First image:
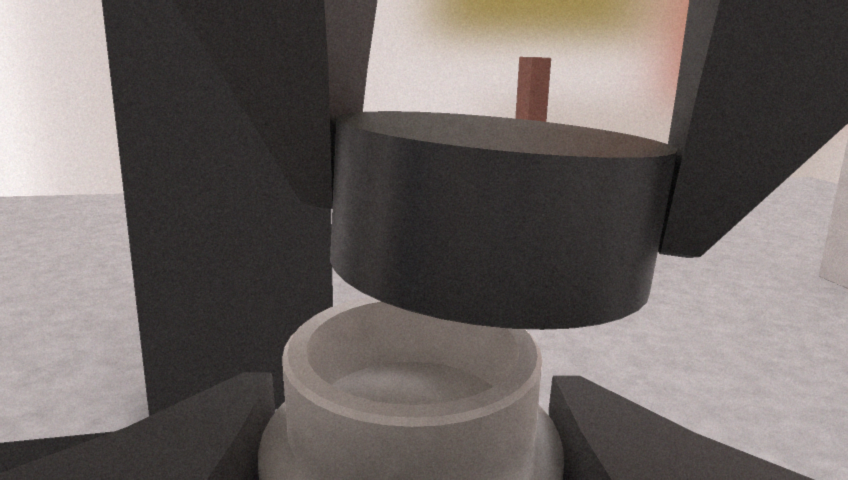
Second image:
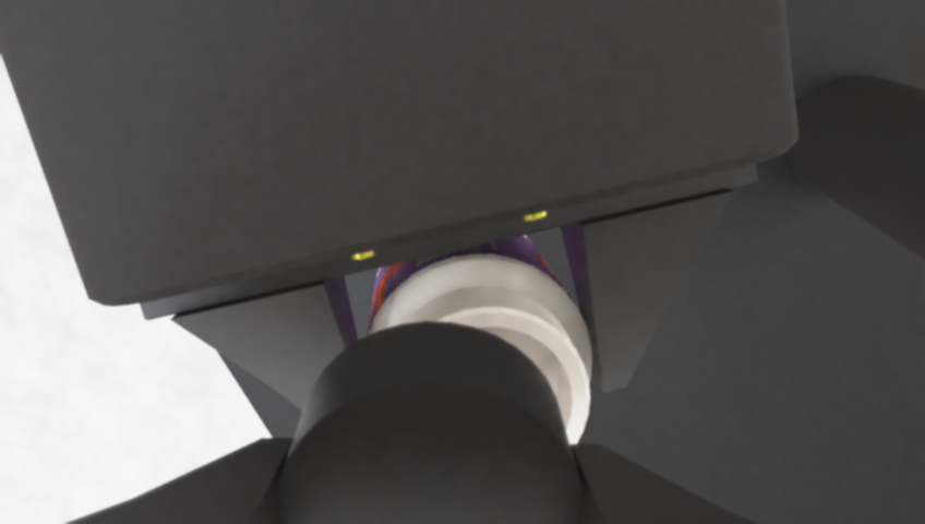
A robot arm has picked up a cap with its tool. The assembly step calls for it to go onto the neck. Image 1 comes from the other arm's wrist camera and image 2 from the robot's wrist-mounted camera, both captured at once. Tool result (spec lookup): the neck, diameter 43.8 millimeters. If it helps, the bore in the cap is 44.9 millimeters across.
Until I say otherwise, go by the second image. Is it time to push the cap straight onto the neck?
No. Tilt the cap's rear end 3° to the right and 4° toward the viewer, pivoting on its leading end. Move the cap 11.7 mm to the right and 4.2 mm away from the viewer. Then slide it straight on.
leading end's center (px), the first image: (486, 266)
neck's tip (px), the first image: (412, 343)
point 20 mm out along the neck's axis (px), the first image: (414, 233)
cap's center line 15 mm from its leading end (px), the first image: (497, 170)
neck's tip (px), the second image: (488, 407)
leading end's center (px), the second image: (432, 438)
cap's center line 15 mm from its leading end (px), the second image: (431, 492)
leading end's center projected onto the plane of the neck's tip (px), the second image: (430, 397)
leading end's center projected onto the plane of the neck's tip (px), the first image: (481, 359)
